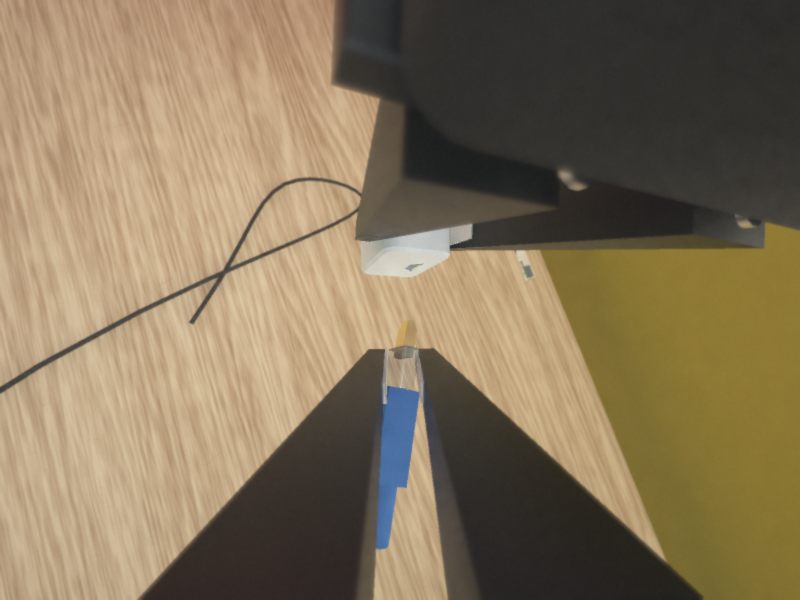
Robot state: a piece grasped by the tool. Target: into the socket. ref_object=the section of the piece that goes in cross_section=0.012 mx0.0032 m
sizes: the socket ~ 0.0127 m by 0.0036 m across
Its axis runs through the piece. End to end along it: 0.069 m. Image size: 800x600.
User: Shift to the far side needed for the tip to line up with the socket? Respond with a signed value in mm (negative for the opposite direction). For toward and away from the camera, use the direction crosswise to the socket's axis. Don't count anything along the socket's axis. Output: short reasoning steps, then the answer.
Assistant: Tip at (407, 321), socket at (411, 267)
Gap along the axis ≈ 22.6 mm
Pushed straight in, it lands at (406, 262)
Its miss has a component of 5.4 px to the near side
Scale that way ≈ 0.67 px/mm
Offset = 5.4 / 0.67 = 8.1 mm
=> 8.1
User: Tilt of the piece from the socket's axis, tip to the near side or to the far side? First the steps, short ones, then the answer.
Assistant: If it were straight, the piece would be seen about 85° from end-on
It's seen about 75° from end-on
Its tail end leans 85 - 75 = 10° to the near side, so its tip points to the far side
=> Far side
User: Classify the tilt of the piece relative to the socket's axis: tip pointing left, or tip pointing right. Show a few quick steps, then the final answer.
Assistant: Tip at (407, 321)
50 mm back along its center line: (383, 469)
If it were straight, that would be at (410, 465)
The difference has a component of 25.4 px left
At about 2.99 px/mm, that's 25.4 / 2.99 = 8.5 mm
Its tail end leans asin(8.5 / 50) = 10° that way, so its tip points right
=> Right
